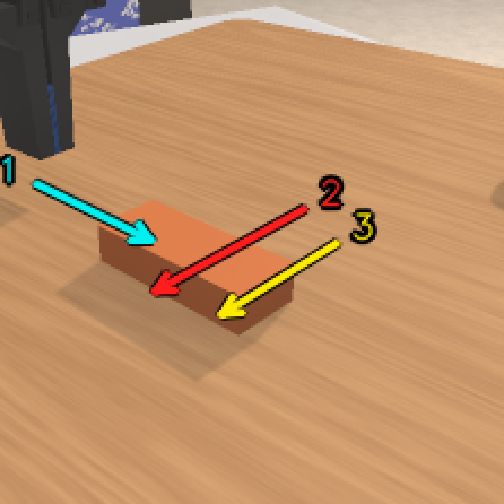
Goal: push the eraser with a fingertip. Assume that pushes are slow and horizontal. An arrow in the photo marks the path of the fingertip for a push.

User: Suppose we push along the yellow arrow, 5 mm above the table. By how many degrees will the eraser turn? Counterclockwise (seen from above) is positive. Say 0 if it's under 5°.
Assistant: -49
